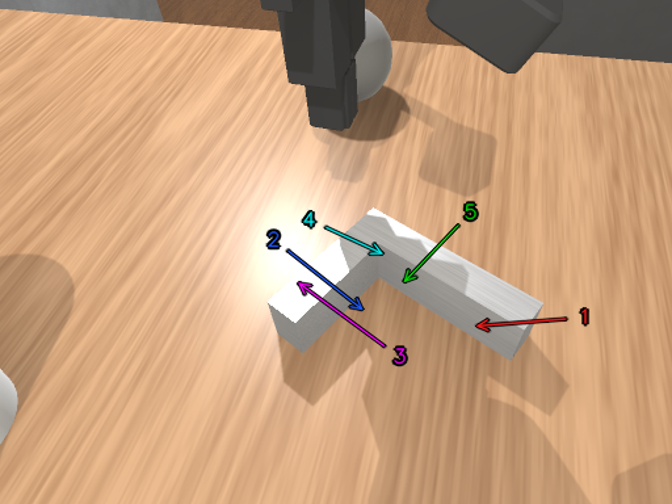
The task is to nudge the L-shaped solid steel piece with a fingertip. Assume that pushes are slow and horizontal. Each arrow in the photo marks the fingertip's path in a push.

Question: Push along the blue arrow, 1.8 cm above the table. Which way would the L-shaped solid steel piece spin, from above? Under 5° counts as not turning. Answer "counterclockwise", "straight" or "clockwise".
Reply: counterclockwise
